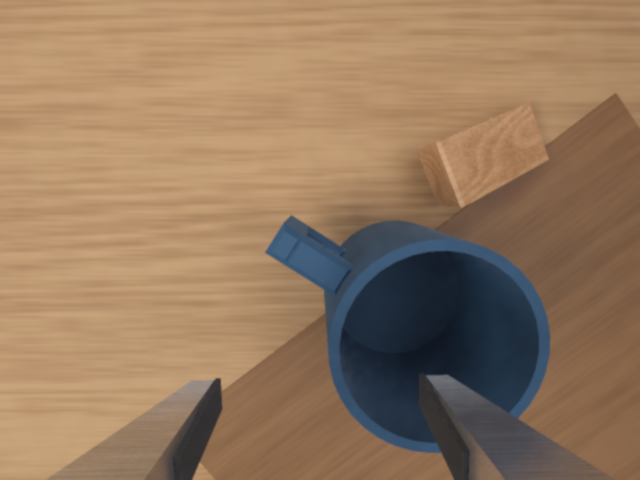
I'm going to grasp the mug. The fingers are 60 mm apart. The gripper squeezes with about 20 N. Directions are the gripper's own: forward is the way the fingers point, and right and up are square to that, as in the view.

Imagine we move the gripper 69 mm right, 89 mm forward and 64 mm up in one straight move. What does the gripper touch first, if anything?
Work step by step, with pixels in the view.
Path of the gripper's tip: [320, 391] to [454, 182]
Height above the table: 80 mm to -9 mm
After 40 mm, a finger hits the mug at [528, 298].
Answer: The mug

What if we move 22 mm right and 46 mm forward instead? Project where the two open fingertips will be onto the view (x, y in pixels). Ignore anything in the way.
[300, 337] and [444, 334]

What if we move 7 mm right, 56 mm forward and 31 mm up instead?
[263, 261] and [402, 258]

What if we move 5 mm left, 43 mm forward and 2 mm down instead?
[234, 345] and [380, 342]

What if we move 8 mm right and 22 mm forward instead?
[258, 363] and [426, 359]

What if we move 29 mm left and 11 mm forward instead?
[142, 379] and [324, 375]

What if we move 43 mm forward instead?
[245, 341] and [391, 338]

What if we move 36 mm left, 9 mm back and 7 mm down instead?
[89, 437] and [301, 432]
